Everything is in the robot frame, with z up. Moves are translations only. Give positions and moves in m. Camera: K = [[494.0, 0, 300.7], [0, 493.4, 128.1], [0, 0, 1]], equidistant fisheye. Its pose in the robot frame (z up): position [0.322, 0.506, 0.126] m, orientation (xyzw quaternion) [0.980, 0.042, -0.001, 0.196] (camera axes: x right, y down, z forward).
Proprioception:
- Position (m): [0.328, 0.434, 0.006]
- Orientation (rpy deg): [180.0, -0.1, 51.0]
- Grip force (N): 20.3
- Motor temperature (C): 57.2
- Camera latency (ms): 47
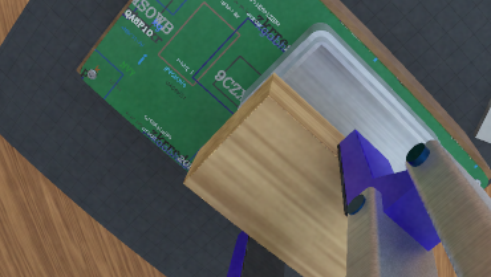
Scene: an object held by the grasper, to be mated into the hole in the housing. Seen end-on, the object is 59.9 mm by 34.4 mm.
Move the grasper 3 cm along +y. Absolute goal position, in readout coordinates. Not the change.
[0.328, 0.464, 0.006]
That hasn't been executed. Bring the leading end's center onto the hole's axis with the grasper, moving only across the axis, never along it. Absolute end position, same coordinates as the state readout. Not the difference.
[0.341, 0.434, 0.006]
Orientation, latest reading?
[180.0, -0.1, 51.0]
